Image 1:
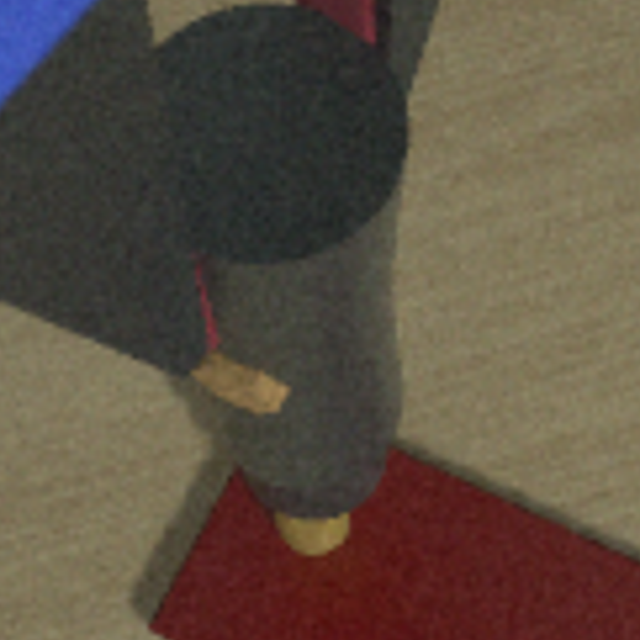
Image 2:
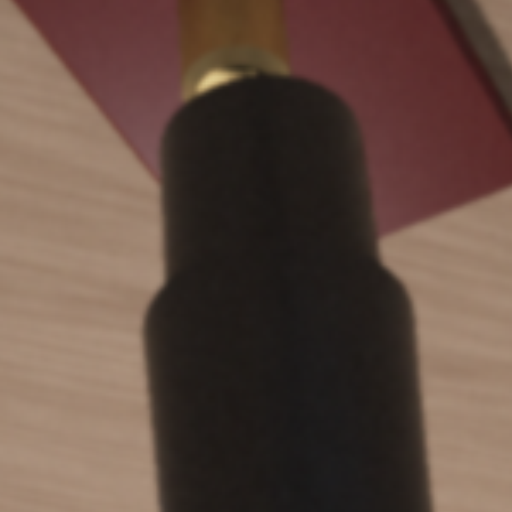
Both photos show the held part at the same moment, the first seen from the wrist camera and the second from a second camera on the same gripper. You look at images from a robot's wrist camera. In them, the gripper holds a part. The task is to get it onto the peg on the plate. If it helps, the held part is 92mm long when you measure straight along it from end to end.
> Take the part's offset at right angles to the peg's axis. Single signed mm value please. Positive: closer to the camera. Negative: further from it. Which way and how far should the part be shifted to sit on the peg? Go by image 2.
0.7

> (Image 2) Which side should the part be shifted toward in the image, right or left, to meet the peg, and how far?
Left, 1.8 mm

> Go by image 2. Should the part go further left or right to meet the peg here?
left

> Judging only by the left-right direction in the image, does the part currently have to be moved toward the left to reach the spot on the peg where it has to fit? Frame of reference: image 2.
Yes
